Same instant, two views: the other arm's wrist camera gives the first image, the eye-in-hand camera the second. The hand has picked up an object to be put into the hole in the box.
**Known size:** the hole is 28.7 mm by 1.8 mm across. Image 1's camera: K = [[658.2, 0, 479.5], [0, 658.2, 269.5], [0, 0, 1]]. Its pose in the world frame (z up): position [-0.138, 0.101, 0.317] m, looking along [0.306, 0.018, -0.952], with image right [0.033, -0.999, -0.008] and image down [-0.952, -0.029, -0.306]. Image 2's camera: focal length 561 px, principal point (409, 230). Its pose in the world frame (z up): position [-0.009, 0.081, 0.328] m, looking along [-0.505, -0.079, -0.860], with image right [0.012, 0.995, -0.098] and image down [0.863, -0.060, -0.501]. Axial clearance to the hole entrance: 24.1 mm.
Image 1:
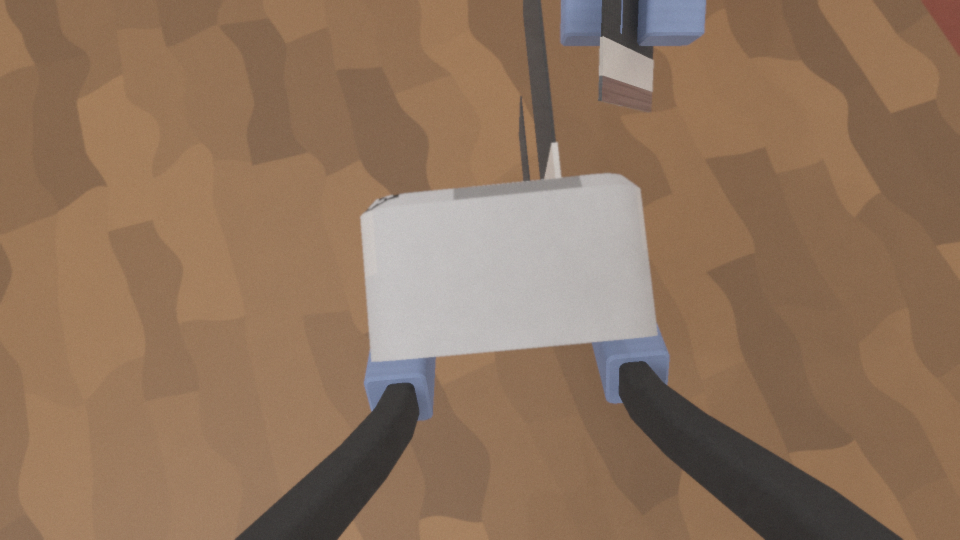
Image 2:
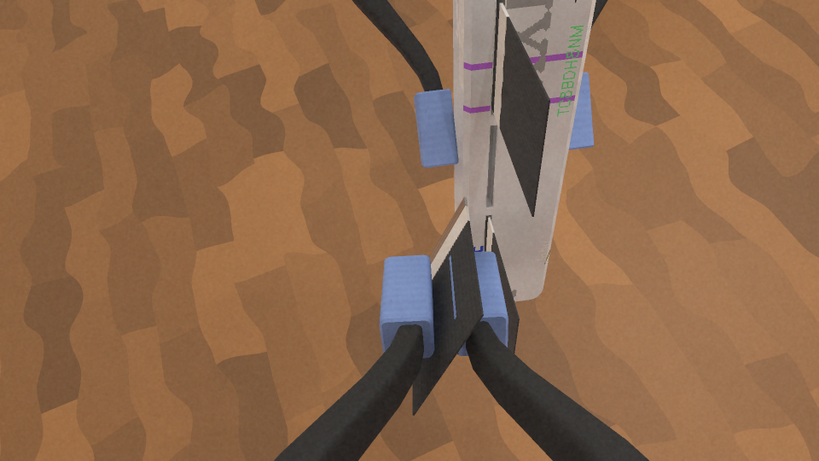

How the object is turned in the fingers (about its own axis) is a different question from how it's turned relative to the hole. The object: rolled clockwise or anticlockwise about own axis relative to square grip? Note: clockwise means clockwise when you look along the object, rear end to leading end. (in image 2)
Clockwise
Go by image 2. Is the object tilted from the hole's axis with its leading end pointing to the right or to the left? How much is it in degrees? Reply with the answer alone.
Right, 3 degrees
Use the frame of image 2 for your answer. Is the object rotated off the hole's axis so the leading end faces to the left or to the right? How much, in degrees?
Right, 3 degrees
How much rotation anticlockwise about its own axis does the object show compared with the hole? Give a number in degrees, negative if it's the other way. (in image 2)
-29
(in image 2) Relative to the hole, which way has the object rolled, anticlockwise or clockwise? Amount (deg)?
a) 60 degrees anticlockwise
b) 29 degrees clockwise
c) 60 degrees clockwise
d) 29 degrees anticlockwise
b
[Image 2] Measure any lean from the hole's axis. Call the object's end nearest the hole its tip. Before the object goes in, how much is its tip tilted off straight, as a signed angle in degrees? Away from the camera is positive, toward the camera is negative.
+15°
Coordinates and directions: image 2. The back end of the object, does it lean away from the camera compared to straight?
No
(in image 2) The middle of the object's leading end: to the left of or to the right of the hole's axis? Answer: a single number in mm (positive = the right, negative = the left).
-17.5
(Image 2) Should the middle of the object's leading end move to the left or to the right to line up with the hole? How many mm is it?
Right, 17.5 mm
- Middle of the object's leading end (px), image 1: (627, 107)
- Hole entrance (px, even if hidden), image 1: (541, 249)
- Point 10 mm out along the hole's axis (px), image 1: (535, 194)
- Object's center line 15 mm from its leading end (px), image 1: (630, 20)
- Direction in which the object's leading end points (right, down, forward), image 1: [0.00, 0.99, 0.16]
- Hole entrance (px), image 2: (491, 169)
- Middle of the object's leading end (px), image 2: (438, 243)
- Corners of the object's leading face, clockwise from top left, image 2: (463, 198), (465, 199), (416, 284), (413, 283)
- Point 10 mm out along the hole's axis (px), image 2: (500, 195)
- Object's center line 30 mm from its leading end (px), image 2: (443, 332)
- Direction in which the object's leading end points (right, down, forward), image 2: [0.01, -0.54, 0.84]
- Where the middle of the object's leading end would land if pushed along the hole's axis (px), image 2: (424, 175)
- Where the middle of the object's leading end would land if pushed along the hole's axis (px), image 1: (643, 239)
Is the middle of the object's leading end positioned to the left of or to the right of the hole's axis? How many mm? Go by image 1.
Right, 17.9 mm
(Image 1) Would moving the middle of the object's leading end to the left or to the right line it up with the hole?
Left
